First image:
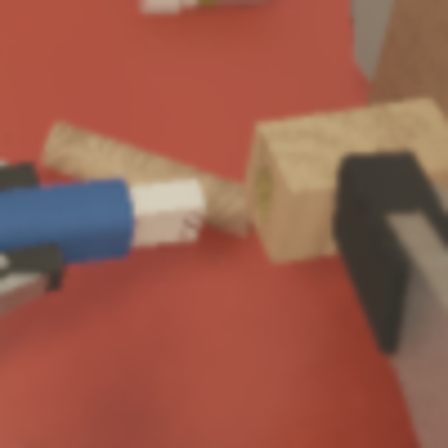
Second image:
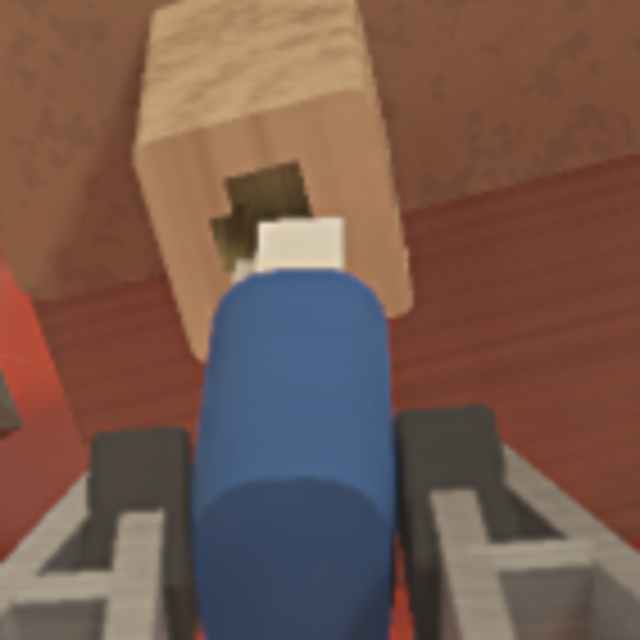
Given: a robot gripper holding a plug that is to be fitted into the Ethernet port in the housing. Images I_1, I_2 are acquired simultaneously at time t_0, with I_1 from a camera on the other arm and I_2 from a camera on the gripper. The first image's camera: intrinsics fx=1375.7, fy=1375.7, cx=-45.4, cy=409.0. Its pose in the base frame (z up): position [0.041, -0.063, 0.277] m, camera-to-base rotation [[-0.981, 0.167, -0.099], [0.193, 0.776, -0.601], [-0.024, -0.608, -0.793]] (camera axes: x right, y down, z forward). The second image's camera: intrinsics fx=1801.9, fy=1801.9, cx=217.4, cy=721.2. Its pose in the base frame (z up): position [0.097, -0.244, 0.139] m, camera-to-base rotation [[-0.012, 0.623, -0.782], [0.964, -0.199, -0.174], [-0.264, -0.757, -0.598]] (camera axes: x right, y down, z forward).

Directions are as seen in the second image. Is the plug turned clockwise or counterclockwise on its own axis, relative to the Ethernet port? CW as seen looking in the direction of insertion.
clockwise

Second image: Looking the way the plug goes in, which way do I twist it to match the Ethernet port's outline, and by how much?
Counterclockwise, 11°

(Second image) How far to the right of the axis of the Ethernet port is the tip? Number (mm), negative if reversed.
2.2

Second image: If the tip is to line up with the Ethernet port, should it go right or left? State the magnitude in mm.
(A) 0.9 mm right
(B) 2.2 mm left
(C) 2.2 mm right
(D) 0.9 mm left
B

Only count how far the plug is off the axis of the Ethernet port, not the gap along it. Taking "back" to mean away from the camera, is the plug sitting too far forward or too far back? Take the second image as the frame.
too far forward
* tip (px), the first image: (197, 209)
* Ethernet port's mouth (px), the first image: (265, 194)
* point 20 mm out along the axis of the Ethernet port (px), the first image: (173, 209)
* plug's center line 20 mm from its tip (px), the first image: (102, 220)
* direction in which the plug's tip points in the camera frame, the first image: [0.99, -0.13, 0.09]
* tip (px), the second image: (304, 285)
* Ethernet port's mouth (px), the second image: (276, 231)
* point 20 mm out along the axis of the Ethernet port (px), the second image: (279, 331)
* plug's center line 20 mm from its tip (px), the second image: (300, 401)
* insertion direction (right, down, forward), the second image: [0.01, -0.62, 0.78]
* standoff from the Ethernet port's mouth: 15.8 mm
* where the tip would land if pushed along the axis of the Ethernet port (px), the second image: (300, 209)
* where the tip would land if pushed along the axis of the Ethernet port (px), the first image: (270, 197)
